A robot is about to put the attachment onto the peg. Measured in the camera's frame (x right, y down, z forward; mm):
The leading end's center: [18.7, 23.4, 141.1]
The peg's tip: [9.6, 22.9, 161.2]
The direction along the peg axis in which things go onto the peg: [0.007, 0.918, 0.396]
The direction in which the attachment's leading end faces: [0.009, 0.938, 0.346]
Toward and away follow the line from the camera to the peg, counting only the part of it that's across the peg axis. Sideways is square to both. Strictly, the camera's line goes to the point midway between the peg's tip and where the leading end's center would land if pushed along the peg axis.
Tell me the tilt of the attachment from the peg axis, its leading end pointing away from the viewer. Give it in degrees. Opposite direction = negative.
-3
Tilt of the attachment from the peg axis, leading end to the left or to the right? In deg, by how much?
0°
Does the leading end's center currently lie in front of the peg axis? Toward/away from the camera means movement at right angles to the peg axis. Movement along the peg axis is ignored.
Yes
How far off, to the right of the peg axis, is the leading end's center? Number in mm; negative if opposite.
11
